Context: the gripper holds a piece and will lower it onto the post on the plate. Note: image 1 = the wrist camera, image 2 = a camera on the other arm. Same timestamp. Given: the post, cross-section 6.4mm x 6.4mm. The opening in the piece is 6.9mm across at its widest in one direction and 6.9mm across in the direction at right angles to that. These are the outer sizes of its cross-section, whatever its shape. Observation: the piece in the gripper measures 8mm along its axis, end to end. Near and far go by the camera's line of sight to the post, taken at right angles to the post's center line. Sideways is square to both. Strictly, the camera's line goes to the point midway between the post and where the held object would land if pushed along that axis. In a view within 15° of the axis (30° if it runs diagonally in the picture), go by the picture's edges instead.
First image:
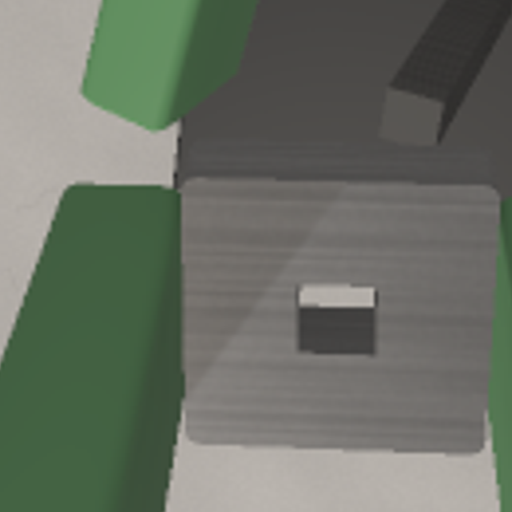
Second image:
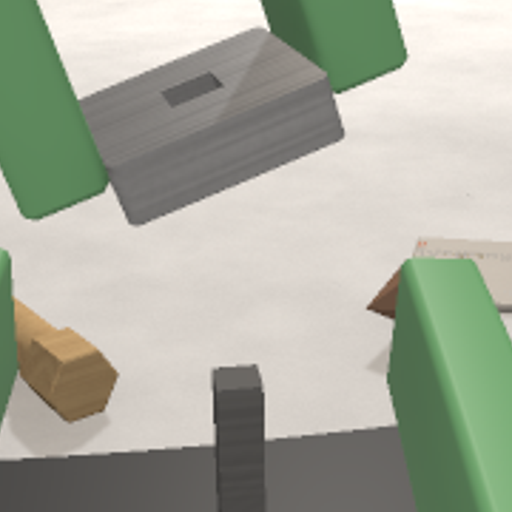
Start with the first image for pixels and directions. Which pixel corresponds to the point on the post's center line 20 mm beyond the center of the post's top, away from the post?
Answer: x=358, y=207
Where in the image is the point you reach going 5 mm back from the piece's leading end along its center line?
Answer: x=337, y=302
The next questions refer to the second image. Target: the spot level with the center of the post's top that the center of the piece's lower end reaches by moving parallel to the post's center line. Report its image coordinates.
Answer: x=223, y=383
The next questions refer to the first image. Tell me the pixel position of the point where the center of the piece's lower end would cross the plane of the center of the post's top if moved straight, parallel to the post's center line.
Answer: x=431, y=115
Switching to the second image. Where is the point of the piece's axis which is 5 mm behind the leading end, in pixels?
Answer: x=199, y=110
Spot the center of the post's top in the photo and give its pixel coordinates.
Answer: x=237, y=377
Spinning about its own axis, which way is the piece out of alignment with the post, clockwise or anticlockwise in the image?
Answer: It's out anticlockwise.
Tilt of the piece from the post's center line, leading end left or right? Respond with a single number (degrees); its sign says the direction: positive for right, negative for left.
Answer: 16
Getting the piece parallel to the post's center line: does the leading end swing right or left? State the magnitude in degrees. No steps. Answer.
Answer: left, 16 degrees
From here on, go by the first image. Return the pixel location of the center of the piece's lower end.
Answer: x=338, y=274
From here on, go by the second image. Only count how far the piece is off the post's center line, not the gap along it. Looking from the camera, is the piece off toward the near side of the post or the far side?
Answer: Near side
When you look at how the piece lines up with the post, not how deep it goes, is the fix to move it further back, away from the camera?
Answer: Yes
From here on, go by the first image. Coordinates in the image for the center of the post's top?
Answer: x=411, y=120
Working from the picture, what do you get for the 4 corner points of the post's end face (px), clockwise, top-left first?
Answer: x=387, y=87, x=444, y=102, x=434, y=153, x=378, y=137
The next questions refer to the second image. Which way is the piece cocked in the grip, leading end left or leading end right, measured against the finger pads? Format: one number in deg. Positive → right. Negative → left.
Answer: 0
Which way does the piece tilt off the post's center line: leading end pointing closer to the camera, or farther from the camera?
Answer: farther
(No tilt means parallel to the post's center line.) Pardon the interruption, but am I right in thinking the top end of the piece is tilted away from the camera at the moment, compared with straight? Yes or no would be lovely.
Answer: No
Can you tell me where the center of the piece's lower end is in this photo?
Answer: x=212, y=146
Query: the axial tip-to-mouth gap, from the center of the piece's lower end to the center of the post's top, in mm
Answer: 34 mm
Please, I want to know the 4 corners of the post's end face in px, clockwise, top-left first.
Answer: x=211, y=368, x=257, y=364, x=263, y=386, x=216, y=390
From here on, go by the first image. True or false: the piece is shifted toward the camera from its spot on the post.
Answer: True
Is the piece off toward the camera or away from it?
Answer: toward
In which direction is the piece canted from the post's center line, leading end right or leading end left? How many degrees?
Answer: left, 14 degrees
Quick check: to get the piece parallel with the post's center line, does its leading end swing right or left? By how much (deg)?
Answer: right, 14 degrees
